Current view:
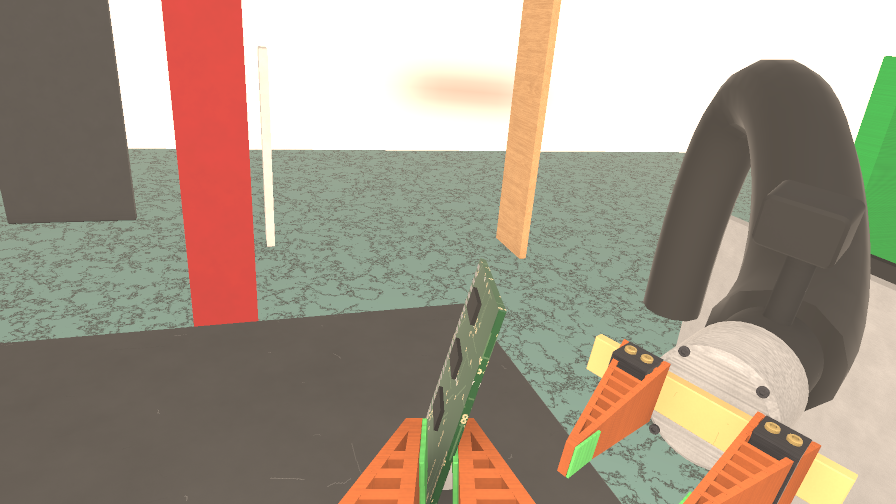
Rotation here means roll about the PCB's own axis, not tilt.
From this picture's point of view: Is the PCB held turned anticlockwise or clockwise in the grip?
clockwise
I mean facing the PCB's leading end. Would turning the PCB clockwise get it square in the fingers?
yes
